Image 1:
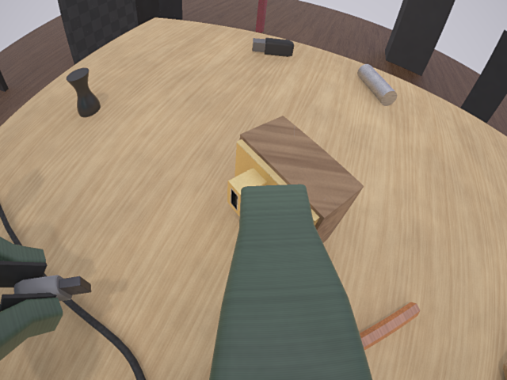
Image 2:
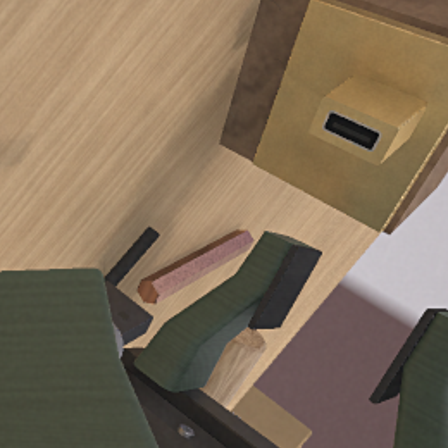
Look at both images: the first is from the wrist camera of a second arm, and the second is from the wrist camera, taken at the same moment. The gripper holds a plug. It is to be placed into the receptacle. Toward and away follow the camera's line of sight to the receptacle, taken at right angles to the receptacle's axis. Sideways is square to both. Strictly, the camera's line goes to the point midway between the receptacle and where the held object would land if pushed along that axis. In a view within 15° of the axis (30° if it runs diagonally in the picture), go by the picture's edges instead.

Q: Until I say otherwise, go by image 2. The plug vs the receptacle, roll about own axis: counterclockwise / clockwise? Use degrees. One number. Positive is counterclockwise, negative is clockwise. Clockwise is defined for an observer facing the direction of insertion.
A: 0
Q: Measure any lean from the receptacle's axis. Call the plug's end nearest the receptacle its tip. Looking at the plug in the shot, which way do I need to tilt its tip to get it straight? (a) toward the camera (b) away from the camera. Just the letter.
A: a
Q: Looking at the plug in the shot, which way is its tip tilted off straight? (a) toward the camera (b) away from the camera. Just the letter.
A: b
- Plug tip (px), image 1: [85, 284]
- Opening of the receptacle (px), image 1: [234, 199]
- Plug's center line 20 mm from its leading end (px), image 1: [51, 289]
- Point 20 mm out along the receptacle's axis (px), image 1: [200, 219]
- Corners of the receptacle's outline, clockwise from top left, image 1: [231, 188], [237, 196], [236, 209], [230, 202]
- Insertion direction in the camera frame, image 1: [0.79, -0.46, 0.42]
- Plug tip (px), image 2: [126, 306]
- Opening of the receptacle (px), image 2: [351, 130]
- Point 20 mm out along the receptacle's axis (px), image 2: [307, 165]
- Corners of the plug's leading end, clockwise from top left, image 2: [107, 279], [154, 316], [146, 333], [100, 296]
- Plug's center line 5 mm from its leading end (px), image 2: [111, 314]
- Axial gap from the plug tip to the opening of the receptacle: 84 mm
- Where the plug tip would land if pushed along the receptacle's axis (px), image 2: [349, 127]
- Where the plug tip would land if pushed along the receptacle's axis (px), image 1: [233, 199]
